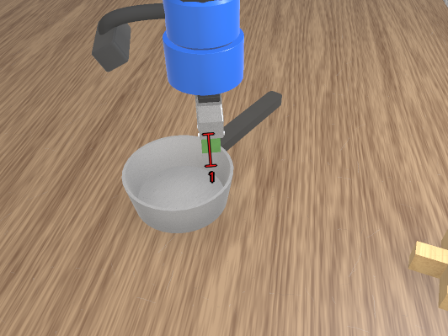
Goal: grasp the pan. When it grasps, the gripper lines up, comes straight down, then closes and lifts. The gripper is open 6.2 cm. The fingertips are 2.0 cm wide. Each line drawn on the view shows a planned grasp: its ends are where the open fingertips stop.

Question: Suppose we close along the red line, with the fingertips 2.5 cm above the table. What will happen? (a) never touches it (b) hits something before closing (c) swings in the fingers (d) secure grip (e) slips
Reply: c
